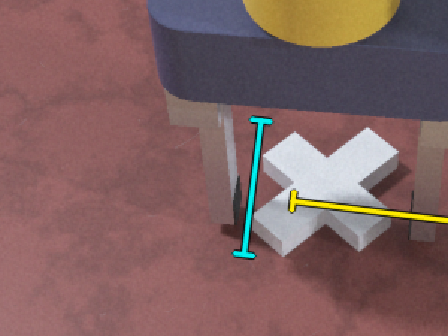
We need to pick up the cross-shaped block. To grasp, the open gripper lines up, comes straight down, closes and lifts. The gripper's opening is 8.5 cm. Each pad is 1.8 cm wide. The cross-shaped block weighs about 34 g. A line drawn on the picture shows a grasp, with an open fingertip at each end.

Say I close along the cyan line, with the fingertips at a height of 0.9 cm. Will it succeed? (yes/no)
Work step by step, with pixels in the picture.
Open fingertips: (244, 254) and (261, 120)
Way in: clear.
The fingers overlap it by 0.4 cm from their tips.
They only catch its edge, so the first finger pushes it aside.
Answer: no
